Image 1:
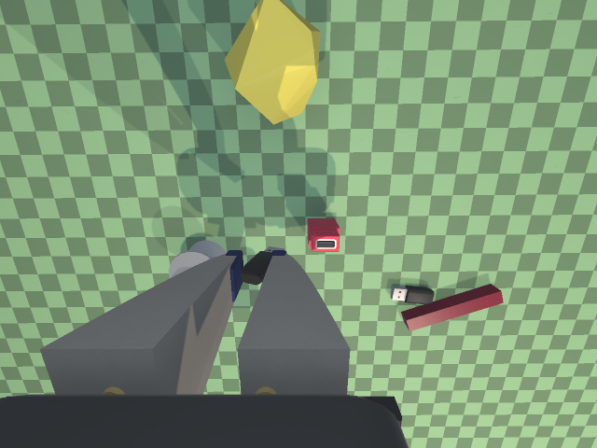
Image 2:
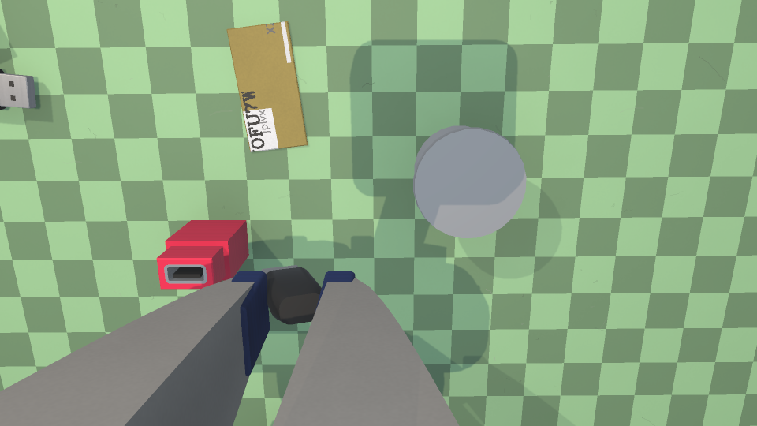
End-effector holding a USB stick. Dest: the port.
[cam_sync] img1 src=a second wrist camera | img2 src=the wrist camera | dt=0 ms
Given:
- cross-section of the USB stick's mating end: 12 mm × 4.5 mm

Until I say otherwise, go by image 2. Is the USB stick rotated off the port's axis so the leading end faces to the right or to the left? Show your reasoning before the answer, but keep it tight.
Leading end at (279, 273)
30 mm back along its center line: (297, 302)
If it were straight, that would be at (259, 313)
The difference has a component of 37.4 px to the right
At about 3.53 px/mm, that's 37.4 / 3.53 = 10.6 mm
Its rear end leans asin(10.6 / 30) = 21° that way, so its leading end points to the left
Final answer: Left
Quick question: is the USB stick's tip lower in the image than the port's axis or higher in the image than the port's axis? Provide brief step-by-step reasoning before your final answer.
Leading end at (279, 273), port at (185, 274)
Gap along the axis ≈ 5.1 mm
Pushed straight in, it lands at (282, 267)
Its miss has a component of 6.7 px toward the top of the picture
Scale that way ≈ 2.68 px/mm
Offset = 6.7 / 2.68 = 2.5 mm
Final answer: Higher
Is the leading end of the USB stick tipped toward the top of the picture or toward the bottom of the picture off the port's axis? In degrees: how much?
Down, 5 degrees
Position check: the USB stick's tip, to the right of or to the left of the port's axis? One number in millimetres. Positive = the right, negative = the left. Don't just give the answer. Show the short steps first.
Leading end at (279, 273), port at (185, 274)
Gap along the axis ≈ 5.1 mm
Pushed straight in, it lands at (282, 267)
Its miss has a component of 97.5 px to the right
Scale that way ≈ 2.87 px/mm
Offset = 97.5 / 2.87 = 34.0 mm
Final answer: 34.0
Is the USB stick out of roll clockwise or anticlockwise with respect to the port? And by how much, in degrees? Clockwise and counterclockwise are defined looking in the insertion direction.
0 degrees
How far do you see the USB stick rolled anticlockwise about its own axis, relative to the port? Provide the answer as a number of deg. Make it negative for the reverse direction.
0
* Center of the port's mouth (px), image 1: (325, 244)
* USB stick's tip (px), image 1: (276, 250)
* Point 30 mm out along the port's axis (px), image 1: (331, 262)
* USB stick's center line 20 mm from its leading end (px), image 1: (263, 264)
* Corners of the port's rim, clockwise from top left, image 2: (166, 267), (202, 267), (204, 280), (168, 280)
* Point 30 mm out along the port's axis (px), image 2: (148, 313)
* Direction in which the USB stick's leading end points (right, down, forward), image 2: [-0.35, -0.18, 0.92]
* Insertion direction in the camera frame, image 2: [0.00, -0.28, 0.96]
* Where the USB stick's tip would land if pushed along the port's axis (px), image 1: (277, 247)
